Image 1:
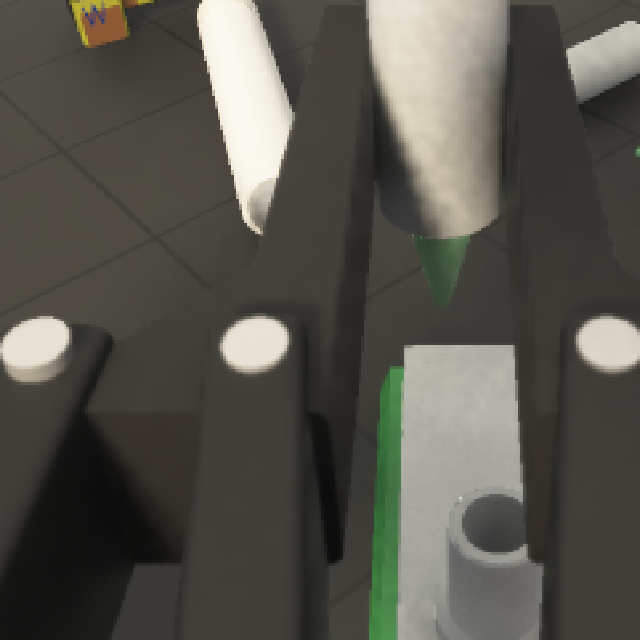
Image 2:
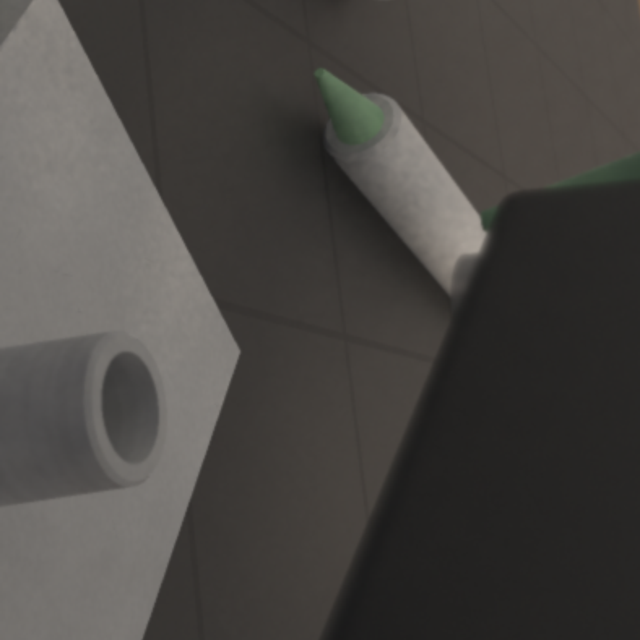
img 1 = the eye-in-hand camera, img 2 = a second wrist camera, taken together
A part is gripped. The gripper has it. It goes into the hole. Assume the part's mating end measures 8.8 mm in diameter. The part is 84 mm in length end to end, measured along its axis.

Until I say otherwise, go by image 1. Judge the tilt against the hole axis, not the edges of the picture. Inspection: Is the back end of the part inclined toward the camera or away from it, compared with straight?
The back end is inclined 2.4° toward the camera.
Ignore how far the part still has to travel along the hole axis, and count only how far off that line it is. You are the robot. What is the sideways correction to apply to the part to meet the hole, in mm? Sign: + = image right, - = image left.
+7.4 mm
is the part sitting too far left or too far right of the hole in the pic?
too far left
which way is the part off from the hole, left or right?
left
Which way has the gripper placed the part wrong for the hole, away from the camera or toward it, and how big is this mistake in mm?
Away from the camera, 8.3 mm.
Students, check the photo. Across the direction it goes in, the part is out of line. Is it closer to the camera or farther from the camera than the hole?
Farther
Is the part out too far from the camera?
Yes
